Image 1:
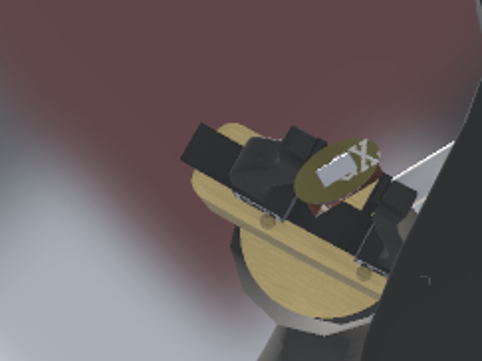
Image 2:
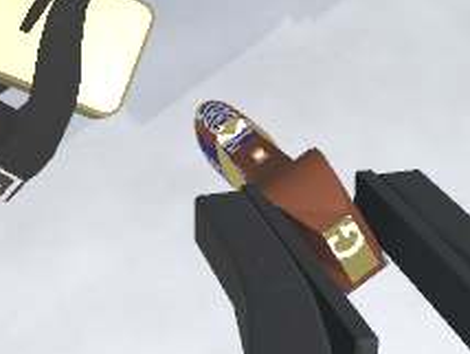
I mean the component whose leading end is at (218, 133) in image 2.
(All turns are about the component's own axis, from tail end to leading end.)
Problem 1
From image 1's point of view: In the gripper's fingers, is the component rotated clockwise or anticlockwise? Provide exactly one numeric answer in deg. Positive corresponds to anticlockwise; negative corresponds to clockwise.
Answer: -31
